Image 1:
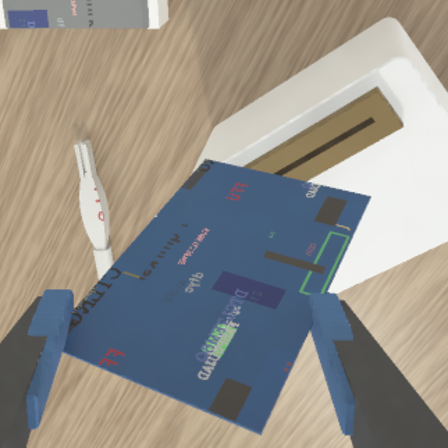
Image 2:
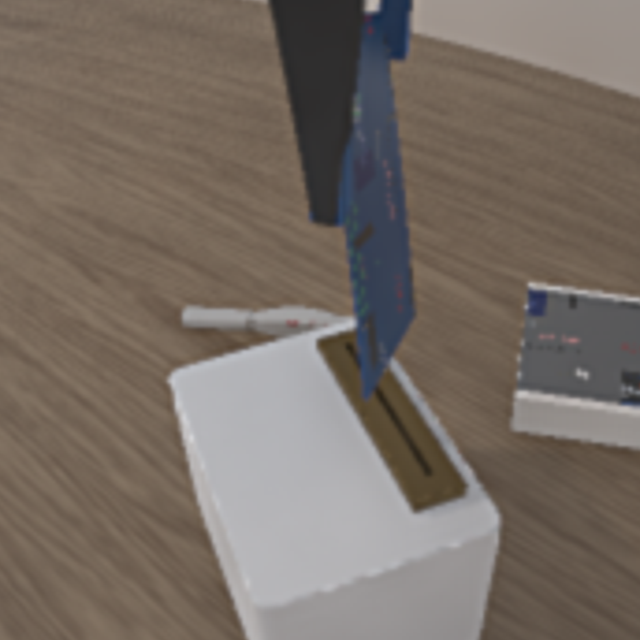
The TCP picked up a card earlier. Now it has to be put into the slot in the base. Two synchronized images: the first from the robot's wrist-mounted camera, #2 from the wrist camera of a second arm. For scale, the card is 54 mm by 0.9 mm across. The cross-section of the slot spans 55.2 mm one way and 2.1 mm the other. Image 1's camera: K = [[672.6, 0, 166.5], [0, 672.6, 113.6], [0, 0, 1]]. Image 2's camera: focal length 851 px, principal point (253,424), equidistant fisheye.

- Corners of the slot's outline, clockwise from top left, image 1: (231,197), (370,117), (374,122), (235,202)

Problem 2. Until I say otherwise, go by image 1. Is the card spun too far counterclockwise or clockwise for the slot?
Clockwise

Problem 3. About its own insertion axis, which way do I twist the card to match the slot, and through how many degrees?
Counterclockwise, through 37 degrees.
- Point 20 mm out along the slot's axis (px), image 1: (295,189)

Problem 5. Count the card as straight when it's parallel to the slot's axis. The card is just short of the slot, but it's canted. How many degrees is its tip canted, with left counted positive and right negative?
-14°

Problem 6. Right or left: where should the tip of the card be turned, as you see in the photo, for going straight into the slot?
left
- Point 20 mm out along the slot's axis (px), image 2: (385,346)

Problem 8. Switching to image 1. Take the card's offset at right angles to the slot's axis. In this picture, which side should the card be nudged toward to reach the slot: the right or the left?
It should be nudged toward the right.

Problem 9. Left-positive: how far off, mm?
4.1 mm
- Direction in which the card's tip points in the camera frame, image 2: [0.15, 0.88, 0.45]
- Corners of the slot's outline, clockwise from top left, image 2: (344,344), (350,343), (434,473), (426,475)

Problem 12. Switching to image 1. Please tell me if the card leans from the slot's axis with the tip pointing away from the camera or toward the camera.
Toward
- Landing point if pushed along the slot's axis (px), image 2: (392,394)
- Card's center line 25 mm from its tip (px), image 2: (384,261)
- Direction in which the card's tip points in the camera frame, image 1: [0.48, -0.45, 0.75]
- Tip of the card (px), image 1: (283,177)
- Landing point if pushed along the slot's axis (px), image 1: (287,158)

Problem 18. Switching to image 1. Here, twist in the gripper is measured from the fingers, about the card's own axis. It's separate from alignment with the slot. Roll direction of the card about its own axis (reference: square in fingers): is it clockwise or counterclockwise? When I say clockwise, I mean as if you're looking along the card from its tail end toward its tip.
Counterclockwise
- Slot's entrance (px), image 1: (299,162)
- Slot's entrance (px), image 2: (385,403)
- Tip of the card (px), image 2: (393,353)

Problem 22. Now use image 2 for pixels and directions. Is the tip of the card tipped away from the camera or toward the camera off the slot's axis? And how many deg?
17° toward

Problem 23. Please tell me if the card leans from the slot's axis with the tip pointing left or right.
Right

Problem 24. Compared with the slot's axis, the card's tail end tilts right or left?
Left

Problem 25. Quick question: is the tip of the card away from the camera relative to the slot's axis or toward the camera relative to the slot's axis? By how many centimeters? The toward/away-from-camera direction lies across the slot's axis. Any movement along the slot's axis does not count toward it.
0.38 cm away

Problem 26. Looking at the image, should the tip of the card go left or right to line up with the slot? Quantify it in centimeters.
0.18 cm left
